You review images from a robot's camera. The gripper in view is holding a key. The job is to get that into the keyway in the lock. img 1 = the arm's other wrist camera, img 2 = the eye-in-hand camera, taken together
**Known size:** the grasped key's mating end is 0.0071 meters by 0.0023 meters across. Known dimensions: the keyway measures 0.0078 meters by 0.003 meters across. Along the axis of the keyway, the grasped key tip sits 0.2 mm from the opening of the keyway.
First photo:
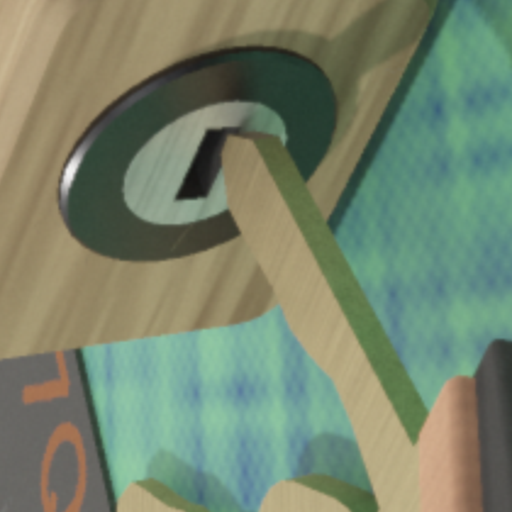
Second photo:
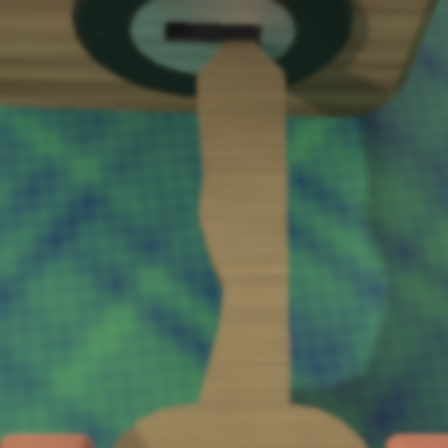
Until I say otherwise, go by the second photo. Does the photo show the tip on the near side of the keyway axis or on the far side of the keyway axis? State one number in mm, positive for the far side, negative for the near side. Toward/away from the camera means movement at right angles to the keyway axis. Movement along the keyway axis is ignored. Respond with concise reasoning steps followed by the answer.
The second photo: tip at (240, 47), keyway at (213, 32)
The first photo: tip at (237, 142), keyway at (206, 163)
Let g be the gap along the axis, d the offset away from the second photo's camera, and s the offset to the right in the second photo
s ≈ 2.2 mm
In the second photo it looks 1.2 mm out along the axis: 0.85 g + 0.53 d - 0.01 s = 1.2
In the first photo it looks 2.8 mm across the axis (right is positive): 0.86 d + 0.51 s = 2.8
Solving: g = 0.2 mm, d = 2.0 mm
Answer: 2.0
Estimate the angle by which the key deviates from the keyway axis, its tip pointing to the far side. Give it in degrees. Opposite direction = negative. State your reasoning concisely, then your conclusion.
If it were straight, the key would be seen about 58° from end-on
It's seen about 61° from end-on
Its tail end leans 61 - 58 = 3° to the far side, so its tip points to the near side
Answer: -3
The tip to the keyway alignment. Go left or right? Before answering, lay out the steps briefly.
Tip at (240, 47), keyway at (213, 32)
Gap along the axis ≈ 0.2 mm
Pushed straight in, it lands at (239, 45)
Its miss has a component of 26.8 px right
Scale that way ≈ 12.38 px/mm
Offset = 26.8 / 12.38 = 2.2 mm
Answer: Left
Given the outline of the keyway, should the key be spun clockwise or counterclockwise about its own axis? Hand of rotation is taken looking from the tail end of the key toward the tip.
Clockwise
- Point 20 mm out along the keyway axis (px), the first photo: (300, 383)
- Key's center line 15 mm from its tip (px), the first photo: (318, 298)
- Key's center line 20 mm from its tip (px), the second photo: (240, 282)
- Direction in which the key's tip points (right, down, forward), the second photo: [0.00, -0.92, 0.39]
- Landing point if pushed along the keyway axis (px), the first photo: (237, 140)
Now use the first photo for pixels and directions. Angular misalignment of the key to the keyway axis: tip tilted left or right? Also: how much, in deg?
Left, 2°
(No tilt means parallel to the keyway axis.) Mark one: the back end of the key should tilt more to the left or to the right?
left
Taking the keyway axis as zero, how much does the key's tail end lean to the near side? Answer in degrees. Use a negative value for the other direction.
-2
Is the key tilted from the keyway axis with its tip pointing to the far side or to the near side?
Near side
